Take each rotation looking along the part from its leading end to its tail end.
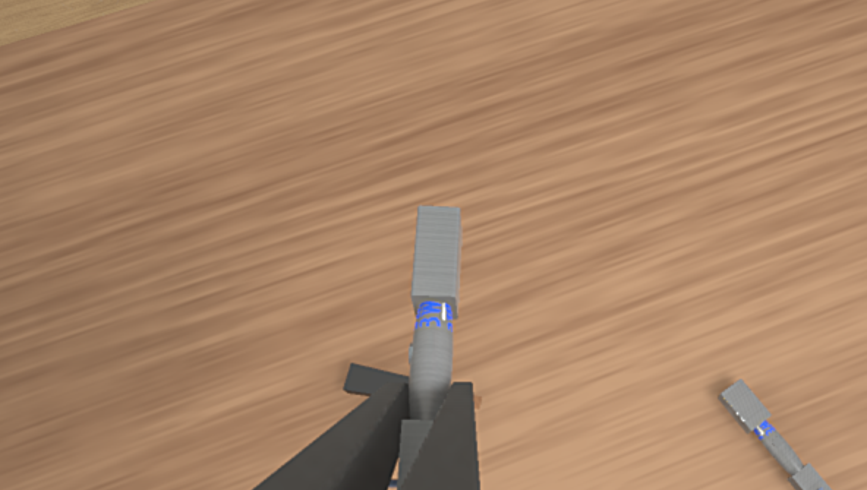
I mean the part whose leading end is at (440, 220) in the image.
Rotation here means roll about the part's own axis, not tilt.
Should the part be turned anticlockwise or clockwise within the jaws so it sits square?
Clockwise

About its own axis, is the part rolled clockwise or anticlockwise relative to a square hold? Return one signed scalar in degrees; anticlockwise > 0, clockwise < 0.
6
